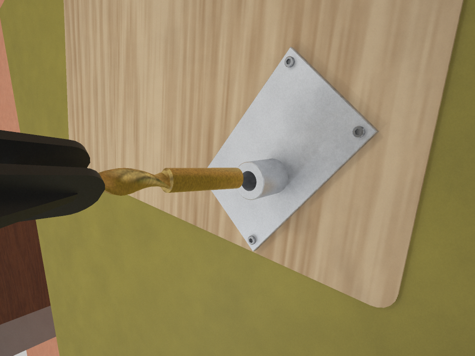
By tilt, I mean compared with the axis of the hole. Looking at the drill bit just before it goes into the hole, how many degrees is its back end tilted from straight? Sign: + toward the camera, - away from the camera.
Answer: -4°

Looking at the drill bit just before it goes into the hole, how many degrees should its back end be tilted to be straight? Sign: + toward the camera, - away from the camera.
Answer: +4°

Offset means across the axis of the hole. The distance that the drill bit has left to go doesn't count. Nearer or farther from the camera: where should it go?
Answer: farther

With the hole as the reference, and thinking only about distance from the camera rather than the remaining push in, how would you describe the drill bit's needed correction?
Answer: Further from the camera

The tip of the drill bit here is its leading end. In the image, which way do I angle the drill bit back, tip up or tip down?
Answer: Tip up

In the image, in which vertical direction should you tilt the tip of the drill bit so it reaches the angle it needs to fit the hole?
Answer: Up

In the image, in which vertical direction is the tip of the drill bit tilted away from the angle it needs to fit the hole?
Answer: Down

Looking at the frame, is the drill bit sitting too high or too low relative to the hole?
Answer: Too high
